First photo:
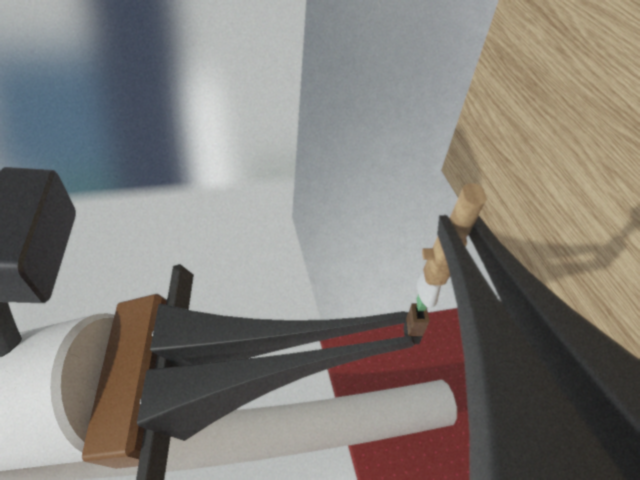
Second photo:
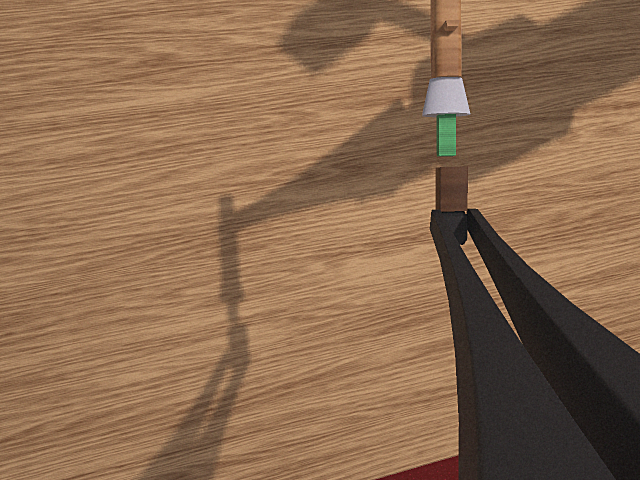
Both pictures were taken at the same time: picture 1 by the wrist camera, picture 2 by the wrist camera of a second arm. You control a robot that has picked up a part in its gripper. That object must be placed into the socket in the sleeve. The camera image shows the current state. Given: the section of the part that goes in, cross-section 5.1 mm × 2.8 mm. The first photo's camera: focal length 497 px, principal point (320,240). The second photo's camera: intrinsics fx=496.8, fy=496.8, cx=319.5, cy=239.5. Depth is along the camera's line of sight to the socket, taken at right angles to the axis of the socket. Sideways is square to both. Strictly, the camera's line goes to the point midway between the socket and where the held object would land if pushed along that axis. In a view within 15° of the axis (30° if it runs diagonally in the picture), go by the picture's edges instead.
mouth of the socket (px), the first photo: (420,312)
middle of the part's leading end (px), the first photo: (420,304)
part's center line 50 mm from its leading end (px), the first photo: (455,232)
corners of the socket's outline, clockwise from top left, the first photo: (415,306), (423,306), (425,318), (417,318)
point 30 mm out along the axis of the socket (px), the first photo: (434,274)
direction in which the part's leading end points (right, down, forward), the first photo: [-0.05, 0.56, 0.83]
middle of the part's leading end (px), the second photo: (446,156)
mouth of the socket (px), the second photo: (451,167)
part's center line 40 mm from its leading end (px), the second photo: (445,22)
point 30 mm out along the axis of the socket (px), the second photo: (452,66)
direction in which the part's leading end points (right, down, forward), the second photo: [0.02, 1.00, 0.07]
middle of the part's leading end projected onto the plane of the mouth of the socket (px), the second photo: (446,167)
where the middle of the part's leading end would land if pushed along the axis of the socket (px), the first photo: (419,308)
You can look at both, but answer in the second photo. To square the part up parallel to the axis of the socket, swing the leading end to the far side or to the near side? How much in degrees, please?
far side, 3°
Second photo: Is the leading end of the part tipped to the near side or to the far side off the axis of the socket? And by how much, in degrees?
near side, 3°
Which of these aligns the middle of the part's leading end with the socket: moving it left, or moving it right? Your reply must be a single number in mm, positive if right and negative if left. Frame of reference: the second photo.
+1.6
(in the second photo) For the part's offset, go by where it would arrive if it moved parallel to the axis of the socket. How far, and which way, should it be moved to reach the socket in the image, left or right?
1.6 mm right
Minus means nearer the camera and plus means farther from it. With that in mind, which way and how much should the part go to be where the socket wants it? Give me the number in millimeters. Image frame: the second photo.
+0.7 mm
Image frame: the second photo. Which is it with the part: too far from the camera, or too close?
Too close to the camera, 0.7 mm.
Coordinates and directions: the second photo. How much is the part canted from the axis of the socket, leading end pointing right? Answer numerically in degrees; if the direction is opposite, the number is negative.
+1
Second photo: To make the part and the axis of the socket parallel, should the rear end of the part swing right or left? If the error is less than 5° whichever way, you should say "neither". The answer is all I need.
neither
